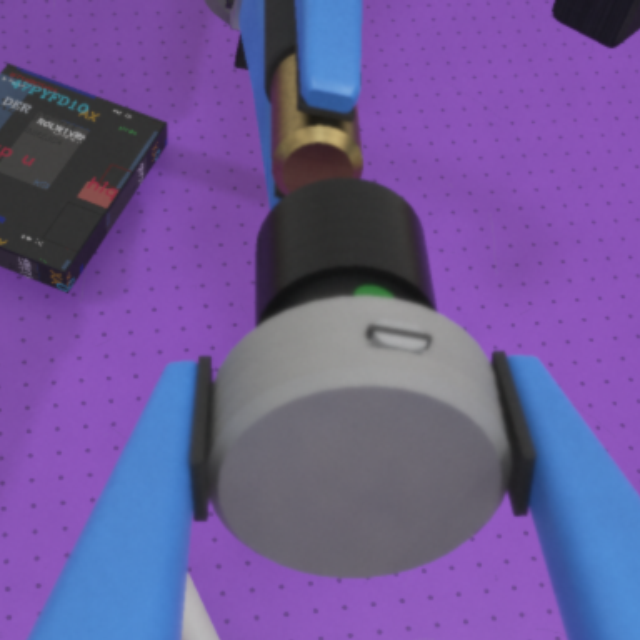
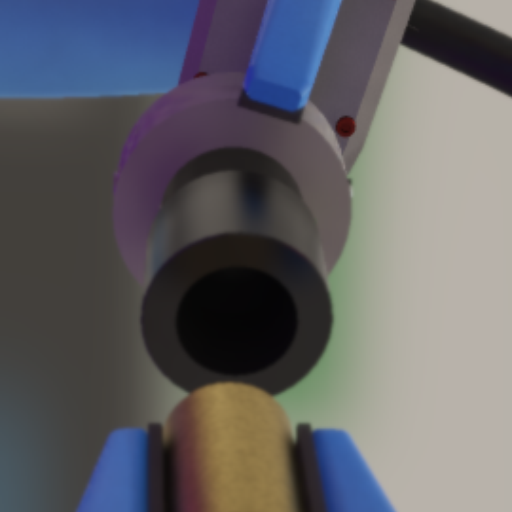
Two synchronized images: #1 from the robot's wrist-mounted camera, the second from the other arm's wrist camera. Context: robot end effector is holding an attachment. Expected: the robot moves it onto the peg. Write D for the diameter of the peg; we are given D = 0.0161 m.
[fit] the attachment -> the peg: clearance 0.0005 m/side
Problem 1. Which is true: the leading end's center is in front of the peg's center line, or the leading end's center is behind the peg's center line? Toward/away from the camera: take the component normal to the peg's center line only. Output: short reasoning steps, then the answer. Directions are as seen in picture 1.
Picture 1: leading end at (340, 250), peg at (317, 173)
Picture 2: leading end at (236, 322), peg at (226, 431)
Let g be the gap along the axis, d the offset away from picture 1's camera, and s the offset to the right in picture 1
s ≈ 2.9 mm
In picture 1 it looks 12.1 mm out along the axis: 0.55 g + 0.83 d - 0.01 s = 12.1
In picture 2 it looks 2.7 mm across the axis (right is positive): -0.91 d + 0.41 s = 2.7
Solving: g = 24.6 mm, d = -1.7 mm
Answer: in front
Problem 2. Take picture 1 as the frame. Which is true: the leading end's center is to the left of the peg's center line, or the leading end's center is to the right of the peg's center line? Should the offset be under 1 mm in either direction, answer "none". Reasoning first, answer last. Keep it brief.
Leading end at (340, 250), peg at (317, 173)
Gap along the axis ≈ 24.4 mm
Pushed straight on, it lands at (334, 163)
Its miss has a component of 16.9 px to the right
Scale that way ≈ 5.79 px/mm
Offset = 16.9 / 5.79 = 2.9 mm
Answer: right
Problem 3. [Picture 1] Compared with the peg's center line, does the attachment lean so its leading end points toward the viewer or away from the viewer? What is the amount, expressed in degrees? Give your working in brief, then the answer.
Leading end at (340, 250)
50 mm back along its center line: (358, 481)
If it were straight, that would be at (357, 490)
The difference has a component of 8.4 px toward the viewer
At about 5.13 px/mm, that's 8.4 / 5.13 = 1.6 mm
Its back end leans asin(1.6 / 50) = 2° that way, so its leading end points away from the viewer
Answer: 2 degrees away
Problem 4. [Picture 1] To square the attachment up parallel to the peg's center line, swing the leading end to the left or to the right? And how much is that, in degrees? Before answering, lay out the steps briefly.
Leading end at (340, 250)
50 mm back along its center line: (358, 481)
If it were straight, that would be at (357, 490)
The difference has a component of 1.4 px to the right
At about 7.86 px/mm, that's 1.4 / 7.86 = 0.2 mm
Its back end leans asin(0.2 / 50) = 0° that way
Answer: 0 degrees
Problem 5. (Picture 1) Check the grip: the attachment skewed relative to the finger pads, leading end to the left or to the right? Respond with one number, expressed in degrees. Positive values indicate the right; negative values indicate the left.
0
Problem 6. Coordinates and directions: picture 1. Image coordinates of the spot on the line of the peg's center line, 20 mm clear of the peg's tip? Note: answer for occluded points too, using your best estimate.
(321, 243)
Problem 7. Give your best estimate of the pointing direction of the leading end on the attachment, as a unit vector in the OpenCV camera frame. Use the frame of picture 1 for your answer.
[-0.01, -0.71, 0.70]
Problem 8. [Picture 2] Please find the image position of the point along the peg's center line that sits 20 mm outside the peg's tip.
(219, 352)
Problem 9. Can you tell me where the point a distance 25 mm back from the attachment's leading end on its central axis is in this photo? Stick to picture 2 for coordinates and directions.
(233, 247)
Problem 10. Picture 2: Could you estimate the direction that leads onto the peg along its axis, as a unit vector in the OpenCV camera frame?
[0.00, 0.58, -0.81]
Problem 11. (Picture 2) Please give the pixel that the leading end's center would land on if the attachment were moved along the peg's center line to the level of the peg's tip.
(247, 416)
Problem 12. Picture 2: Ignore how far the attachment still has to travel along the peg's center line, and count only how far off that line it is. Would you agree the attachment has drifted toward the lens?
Yes
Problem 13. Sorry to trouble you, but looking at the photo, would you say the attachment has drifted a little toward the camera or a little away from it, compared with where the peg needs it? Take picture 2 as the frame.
toward
